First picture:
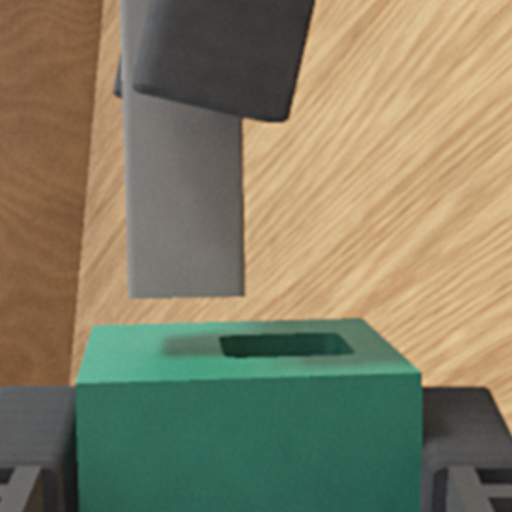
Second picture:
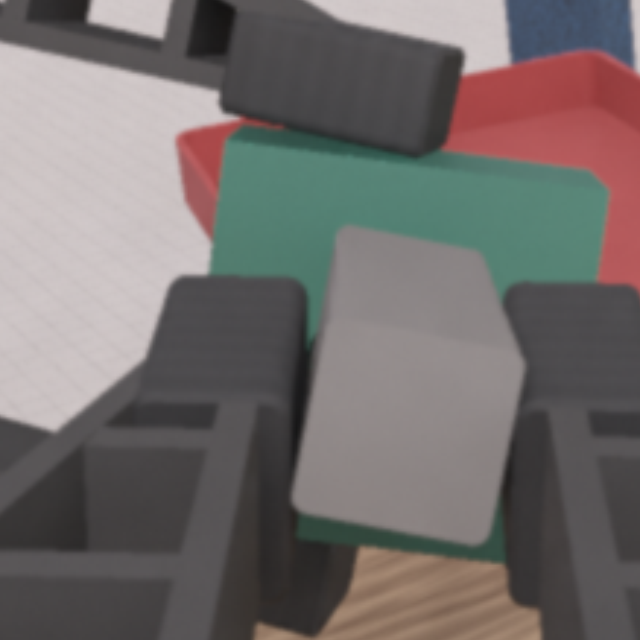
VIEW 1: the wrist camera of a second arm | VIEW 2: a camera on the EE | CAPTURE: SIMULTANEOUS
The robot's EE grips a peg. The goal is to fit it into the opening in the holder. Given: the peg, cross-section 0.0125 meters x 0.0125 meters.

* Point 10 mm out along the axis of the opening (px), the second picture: (381, 445)
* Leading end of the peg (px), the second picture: (398, 310)
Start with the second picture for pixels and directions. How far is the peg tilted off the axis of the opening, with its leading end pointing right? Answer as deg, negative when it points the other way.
-1
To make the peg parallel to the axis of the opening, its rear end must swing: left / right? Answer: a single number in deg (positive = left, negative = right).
+1
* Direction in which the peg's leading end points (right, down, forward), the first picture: [0.02, 0.99, 0.12]
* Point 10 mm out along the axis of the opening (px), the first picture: (283, 256)
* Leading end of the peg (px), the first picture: (188, 291)
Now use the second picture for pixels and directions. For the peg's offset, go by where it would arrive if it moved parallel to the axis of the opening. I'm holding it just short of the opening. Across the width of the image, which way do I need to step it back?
To the left.
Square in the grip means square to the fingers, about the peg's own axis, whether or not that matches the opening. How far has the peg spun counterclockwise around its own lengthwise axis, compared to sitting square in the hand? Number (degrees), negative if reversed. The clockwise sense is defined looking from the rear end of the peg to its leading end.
-10
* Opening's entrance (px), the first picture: (284, 344)
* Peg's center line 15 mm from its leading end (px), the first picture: (185, 154)
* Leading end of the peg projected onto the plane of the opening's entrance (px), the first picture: (189, 347)
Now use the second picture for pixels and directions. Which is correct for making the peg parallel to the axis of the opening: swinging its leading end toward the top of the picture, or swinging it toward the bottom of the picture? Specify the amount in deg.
0 deg
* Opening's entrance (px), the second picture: (382, 415)
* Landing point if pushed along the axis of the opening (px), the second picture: (398, 297)
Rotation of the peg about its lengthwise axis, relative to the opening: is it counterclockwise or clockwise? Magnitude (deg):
Clockwise, 4 deg
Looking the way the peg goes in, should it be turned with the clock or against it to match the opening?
Against it
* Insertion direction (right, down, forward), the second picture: [-0.01, -0.09, 1.00]
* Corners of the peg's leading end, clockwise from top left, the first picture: (136, 285), (244, 283), (245, 297), (126, 299)
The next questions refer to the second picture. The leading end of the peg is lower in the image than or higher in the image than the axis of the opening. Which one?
Higher
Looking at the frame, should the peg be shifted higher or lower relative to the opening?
Lower
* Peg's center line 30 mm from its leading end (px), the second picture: (405, 395)
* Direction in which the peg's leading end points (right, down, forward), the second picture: [-0.02, -0.10, 0.99]
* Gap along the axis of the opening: 0.63 cm
